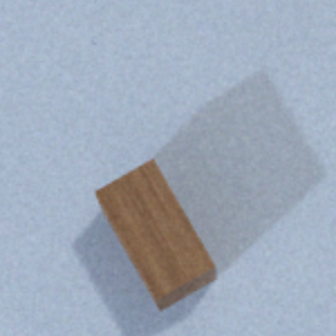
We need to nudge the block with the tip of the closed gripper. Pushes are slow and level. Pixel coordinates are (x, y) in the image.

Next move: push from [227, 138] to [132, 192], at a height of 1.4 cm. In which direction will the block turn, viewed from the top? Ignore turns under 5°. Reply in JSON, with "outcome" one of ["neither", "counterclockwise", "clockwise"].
{"outcome": "counterclockwise"}
